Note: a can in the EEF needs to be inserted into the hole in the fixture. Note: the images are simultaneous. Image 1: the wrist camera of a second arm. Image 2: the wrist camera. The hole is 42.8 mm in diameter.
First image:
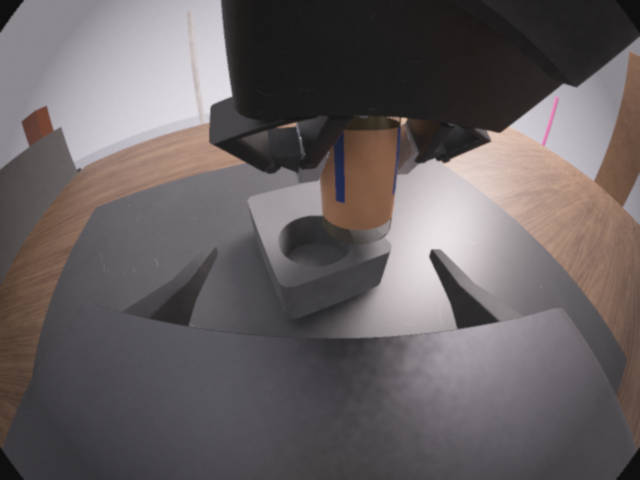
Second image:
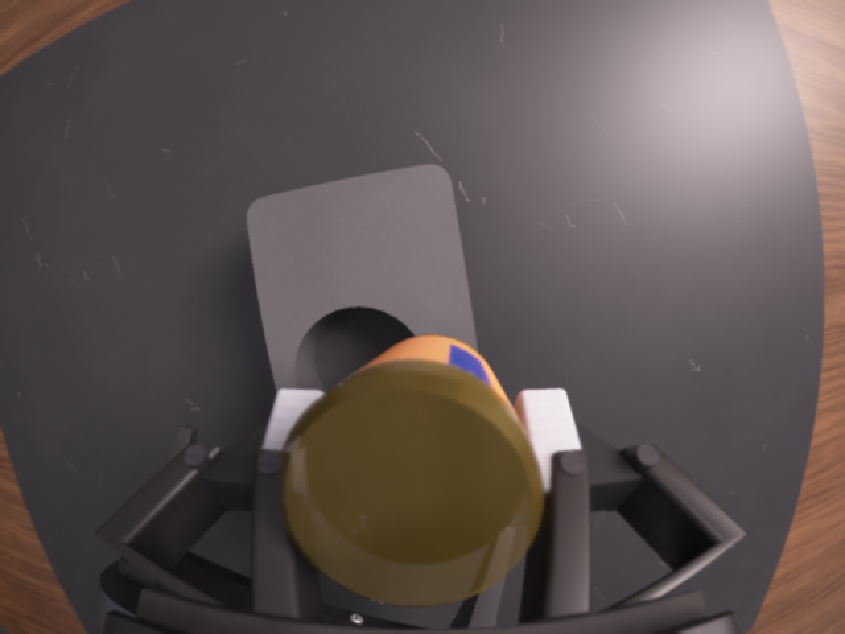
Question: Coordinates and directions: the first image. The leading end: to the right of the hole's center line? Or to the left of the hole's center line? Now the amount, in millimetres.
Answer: 22.6 mm right
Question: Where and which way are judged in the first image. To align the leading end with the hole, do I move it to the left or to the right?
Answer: left
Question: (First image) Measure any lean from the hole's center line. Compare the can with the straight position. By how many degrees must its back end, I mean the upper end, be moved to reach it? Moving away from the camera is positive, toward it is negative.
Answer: -2.6°
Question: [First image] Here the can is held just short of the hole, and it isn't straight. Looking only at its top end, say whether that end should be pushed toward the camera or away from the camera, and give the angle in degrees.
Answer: Toward the camera, 2.6°
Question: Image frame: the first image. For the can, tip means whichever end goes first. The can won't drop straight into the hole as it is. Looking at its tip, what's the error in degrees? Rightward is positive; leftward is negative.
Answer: +4.5°
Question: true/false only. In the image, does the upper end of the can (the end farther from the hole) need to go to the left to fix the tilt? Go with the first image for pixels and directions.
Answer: false
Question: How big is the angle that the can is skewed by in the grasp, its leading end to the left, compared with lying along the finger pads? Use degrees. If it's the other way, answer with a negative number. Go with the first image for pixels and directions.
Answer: -4.4
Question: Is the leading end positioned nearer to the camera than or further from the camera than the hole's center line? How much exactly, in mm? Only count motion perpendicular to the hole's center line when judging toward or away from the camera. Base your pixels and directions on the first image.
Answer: 4.0 mm further
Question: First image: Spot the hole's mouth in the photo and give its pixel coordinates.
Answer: [315, 238]
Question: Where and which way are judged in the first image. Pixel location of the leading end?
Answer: [356, 224]
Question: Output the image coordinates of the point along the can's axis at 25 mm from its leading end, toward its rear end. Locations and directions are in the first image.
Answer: [358, 184]
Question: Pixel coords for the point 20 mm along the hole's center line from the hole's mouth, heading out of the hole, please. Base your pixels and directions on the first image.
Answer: [315, 209]
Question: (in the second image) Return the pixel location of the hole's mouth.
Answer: [359, 375]
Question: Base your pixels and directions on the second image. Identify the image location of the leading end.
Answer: [432, 397]
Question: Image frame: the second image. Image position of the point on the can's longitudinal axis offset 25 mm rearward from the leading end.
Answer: [426, 419]
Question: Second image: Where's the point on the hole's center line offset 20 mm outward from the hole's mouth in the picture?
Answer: [347, 392]
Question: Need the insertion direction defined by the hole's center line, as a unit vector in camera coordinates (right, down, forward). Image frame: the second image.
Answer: [0.02, -0.09, 1.00]
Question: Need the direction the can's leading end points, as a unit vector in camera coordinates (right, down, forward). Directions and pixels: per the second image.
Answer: [0.08, -0.02, 1.00]
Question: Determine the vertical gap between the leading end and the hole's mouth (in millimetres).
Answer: 8.5
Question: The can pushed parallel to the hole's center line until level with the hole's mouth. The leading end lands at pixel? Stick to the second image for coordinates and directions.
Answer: [432, 389]
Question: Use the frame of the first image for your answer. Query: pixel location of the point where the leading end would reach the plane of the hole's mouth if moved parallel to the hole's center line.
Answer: [355, 236]
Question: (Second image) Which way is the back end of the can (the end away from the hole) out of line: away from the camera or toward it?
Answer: Toward it
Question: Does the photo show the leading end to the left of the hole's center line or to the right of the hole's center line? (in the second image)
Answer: right
